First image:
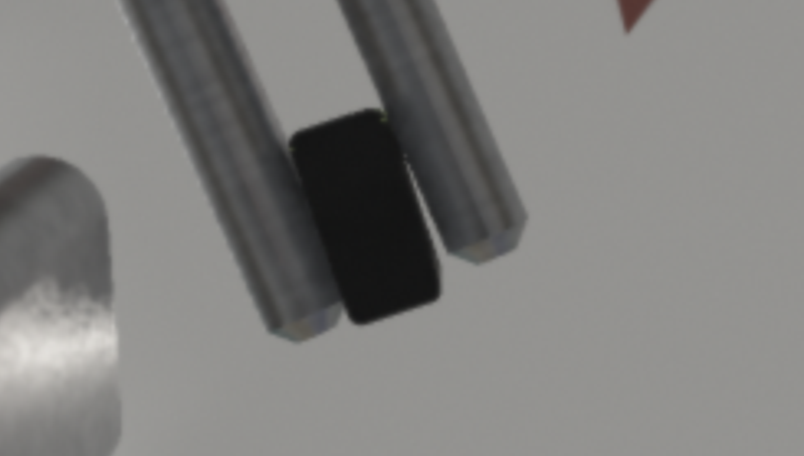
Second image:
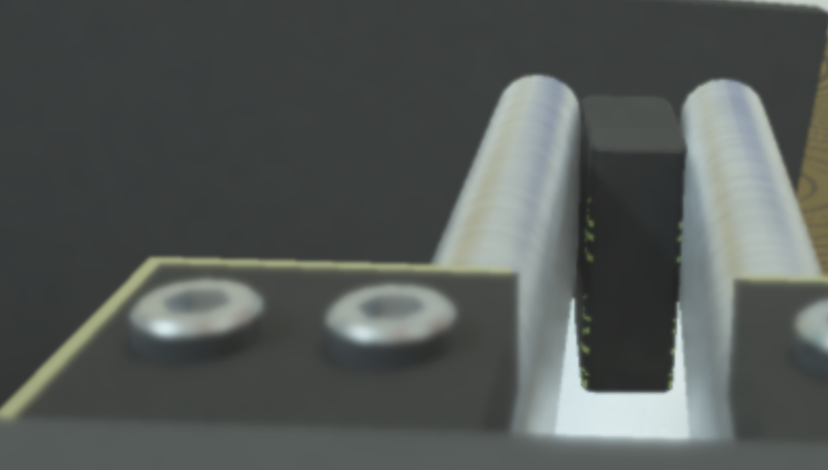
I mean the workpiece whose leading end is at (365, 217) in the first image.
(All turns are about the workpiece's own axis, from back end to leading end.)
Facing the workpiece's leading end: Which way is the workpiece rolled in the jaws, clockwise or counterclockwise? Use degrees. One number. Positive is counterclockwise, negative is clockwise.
-5
